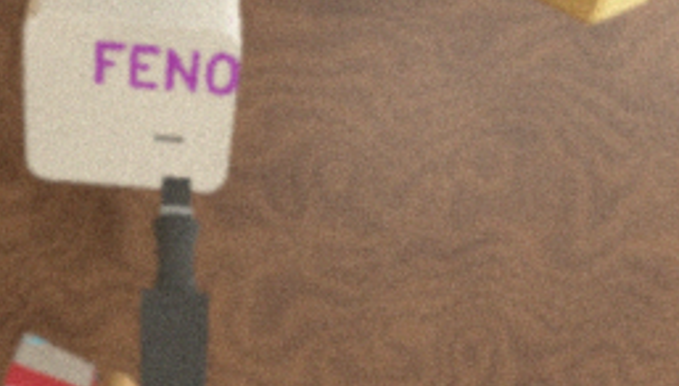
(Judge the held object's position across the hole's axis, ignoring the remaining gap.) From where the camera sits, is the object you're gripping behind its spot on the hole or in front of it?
In front
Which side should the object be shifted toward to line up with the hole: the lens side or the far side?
the far side
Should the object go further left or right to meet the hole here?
left
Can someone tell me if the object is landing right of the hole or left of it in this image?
It's landing right of it.
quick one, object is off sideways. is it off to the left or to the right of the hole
to the right
